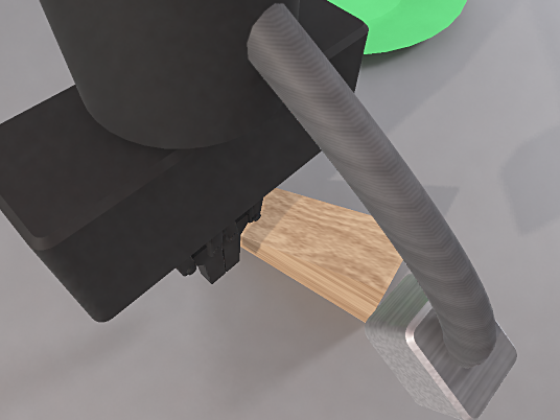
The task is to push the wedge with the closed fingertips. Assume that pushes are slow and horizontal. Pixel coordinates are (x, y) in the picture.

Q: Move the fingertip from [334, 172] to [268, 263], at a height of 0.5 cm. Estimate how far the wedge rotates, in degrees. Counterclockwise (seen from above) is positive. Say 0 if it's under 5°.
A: 51
